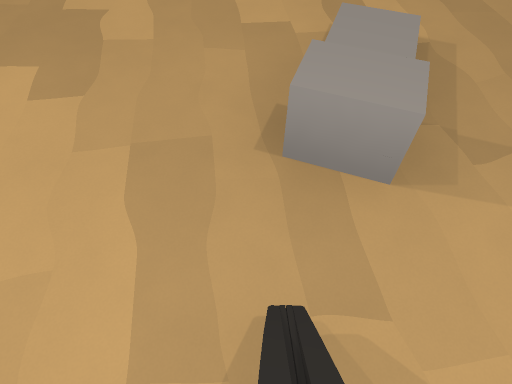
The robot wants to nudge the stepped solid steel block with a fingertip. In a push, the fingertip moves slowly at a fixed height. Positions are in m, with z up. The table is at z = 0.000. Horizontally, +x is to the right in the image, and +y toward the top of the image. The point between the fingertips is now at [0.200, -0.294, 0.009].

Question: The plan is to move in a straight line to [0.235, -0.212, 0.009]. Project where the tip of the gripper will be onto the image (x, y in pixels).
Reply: [357, 122]

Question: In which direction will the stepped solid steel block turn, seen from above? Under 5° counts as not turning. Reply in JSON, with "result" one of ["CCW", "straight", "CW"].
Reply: {"result": "straight"}

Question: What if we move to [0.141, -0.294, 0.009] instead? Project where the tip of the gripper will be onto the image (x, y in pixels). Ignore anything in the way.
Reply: [77, 309]

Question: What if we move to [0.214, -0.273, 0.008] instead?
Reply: [324, 248]

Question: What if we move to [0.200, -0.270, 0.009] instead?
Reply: [281, 238]
